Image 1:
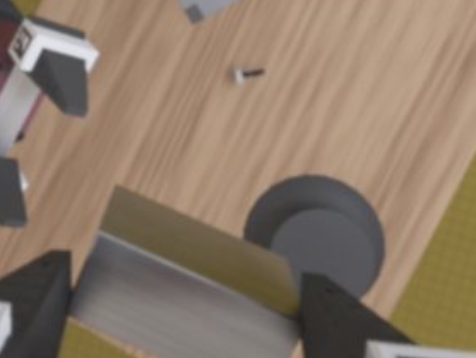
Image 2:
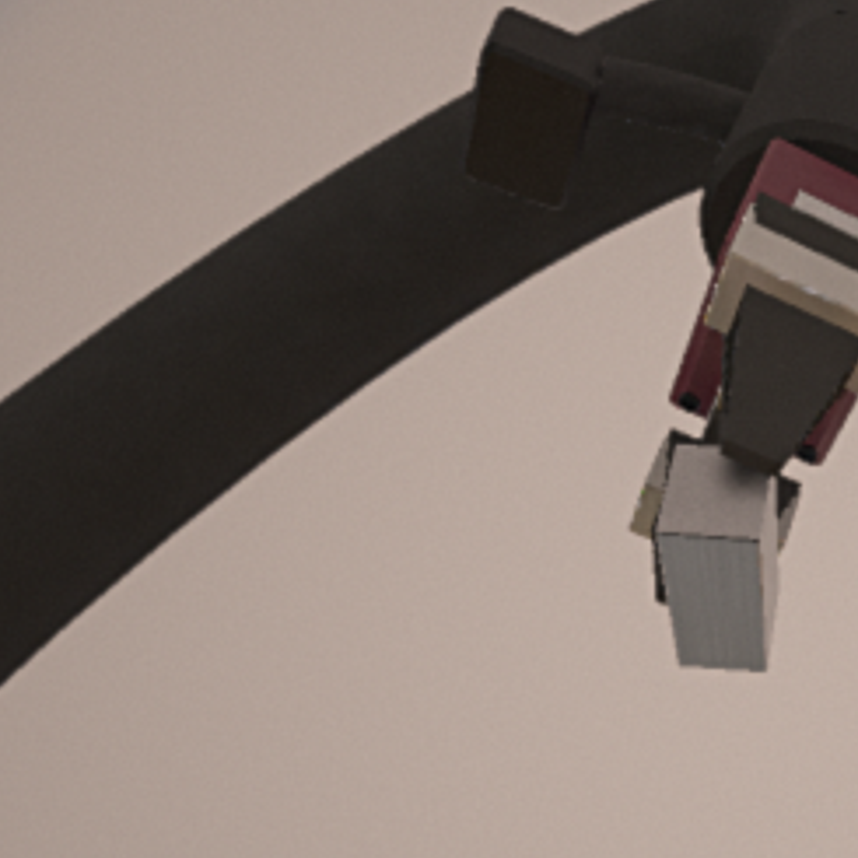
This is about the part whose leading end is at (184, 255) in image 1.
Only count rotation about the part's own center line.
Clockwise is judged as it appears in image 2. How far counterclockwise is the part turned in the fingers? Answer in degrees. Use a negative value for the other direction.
20
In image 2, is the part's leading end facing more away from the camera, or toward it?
Toward
